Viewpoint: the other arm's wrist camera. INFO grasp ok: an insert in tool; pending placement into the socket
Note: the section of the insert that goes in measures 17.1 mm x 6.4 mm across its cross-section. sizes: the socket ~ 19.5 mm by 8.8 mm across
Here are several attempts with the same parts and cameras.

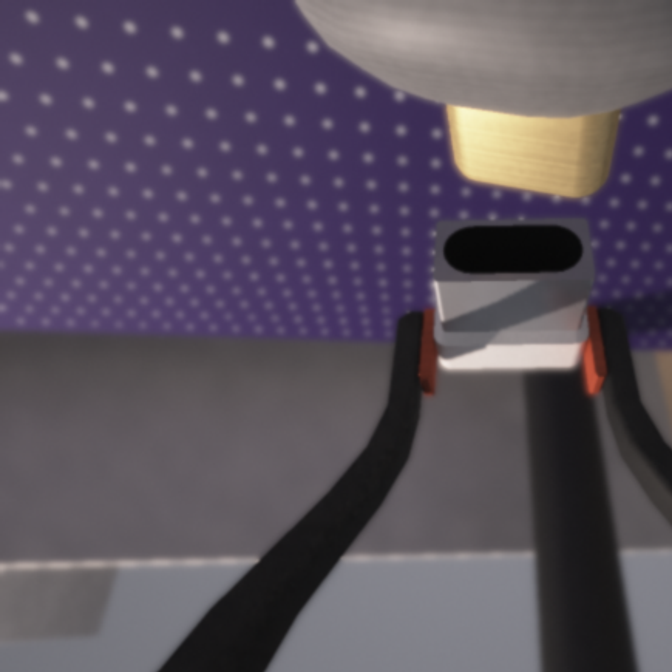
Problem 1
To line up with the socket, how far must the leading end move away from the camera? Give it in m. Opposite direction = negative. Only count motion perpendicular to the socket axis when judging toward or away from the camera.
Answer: 0.002
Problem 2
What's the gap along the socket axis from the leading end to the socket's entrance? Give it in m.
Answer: 0.015 m

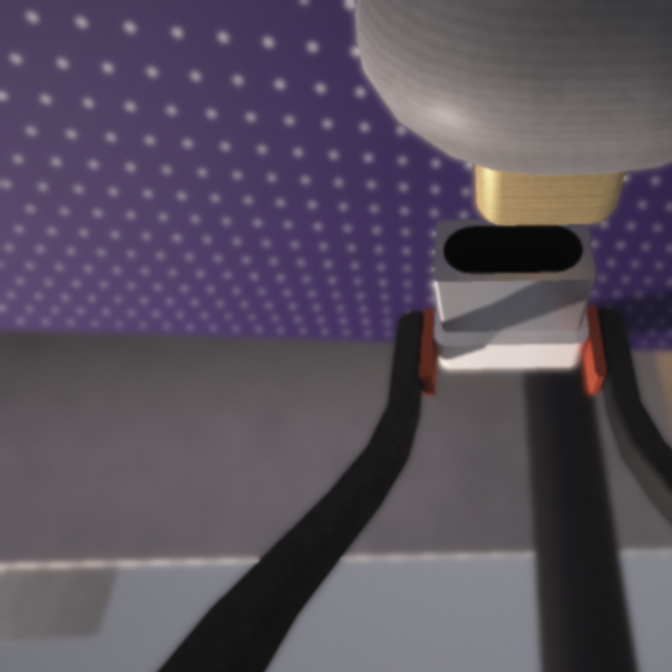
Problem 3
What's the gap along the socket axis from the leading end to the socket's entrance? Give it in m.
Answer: 0.008 m

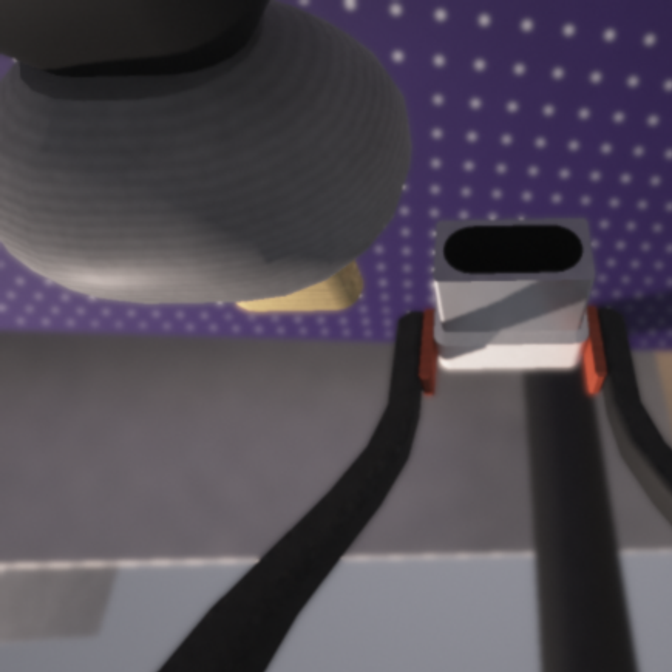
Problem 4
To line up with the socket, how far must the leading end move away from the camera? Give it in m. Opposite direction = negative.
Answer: 0.000
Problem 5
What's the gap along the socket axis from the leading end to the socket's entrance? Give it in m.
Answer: 0.001 m

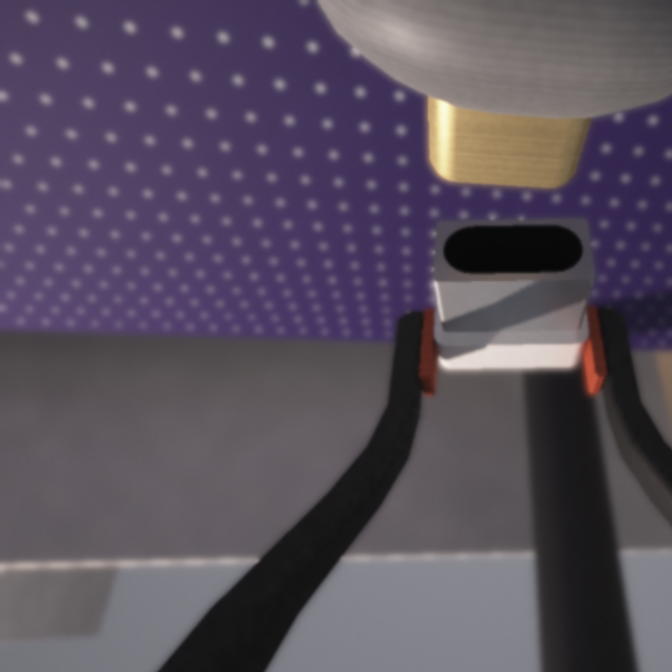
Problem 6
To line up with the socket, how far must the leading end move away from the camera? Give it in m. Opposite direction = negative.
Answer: -0.001
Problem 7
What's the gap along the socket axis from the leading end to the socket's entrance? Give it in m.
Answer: 0.012 m

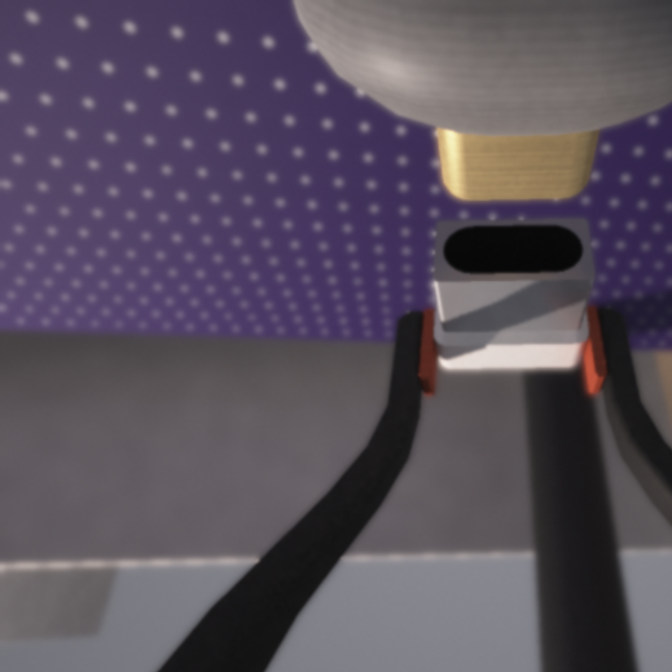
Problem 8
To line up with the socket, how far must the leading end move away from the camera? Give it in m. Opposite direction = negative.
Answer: 0.000
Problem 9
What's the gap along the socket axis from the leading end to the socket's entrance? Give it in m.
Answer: 0.011 m

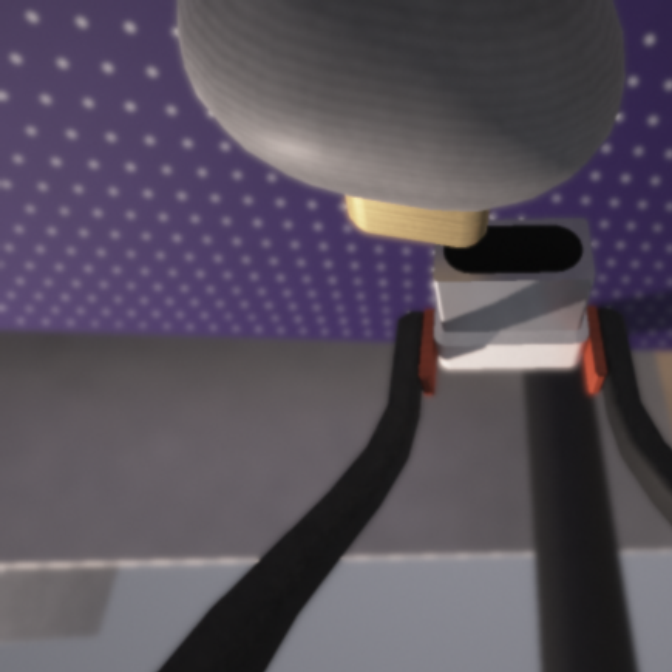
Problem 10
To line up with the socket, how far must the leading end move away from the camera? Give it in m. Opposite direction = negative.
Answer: 0.001
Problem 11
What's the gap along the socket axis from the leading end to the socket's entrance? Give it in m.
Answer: 0.007 m

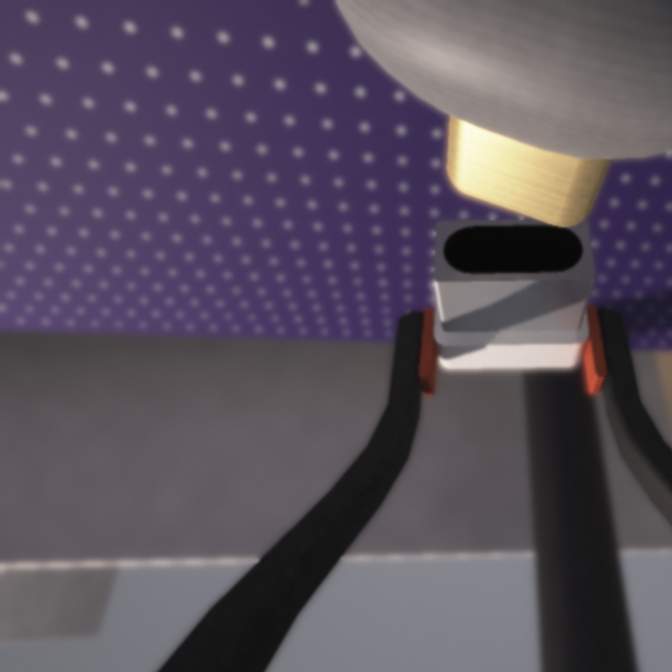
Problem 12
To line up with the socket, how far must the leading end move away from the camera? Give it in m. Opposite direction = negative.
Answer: 0.002
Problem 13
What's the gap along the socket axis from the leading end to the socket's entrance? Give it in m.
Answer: 0.012 m

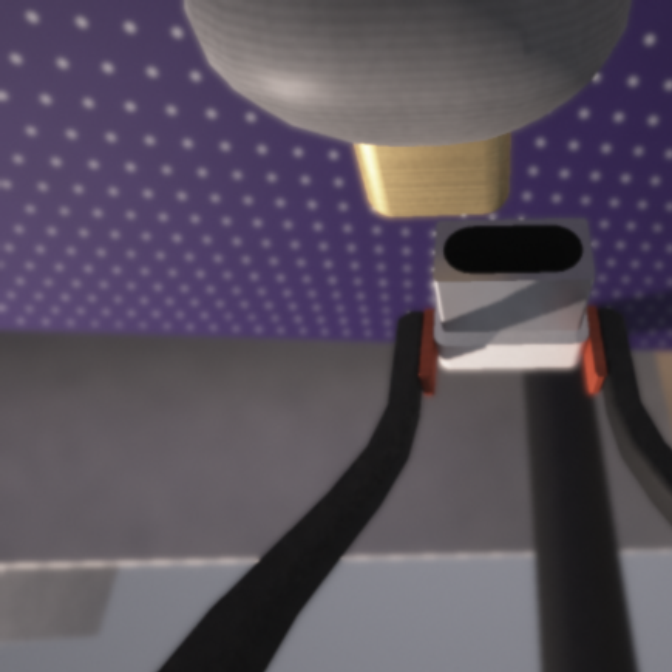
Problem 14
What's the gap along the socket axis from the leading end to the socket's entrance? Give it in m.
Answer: 0.009 m
